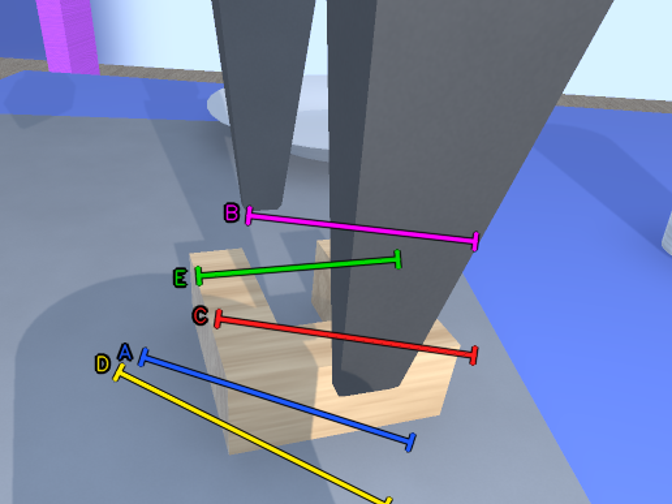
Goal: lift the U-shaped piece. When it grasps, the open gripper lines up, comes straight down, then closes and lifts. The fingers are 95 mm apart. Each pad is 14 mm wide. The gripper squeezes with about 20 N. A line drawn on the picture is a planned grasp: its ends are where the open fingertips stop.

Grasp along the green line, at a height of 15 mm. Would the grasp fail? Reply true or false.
true
